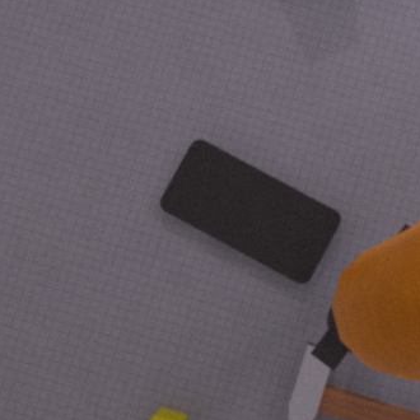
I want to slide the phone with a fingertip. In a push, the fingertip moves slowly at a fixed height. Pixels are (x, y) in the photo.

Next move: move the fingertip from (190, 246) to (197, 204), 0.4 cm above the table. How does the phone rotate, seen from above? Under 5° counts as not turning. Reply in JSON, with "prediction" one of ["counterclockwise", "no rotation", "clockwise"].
{"prediction": "clockwise"}
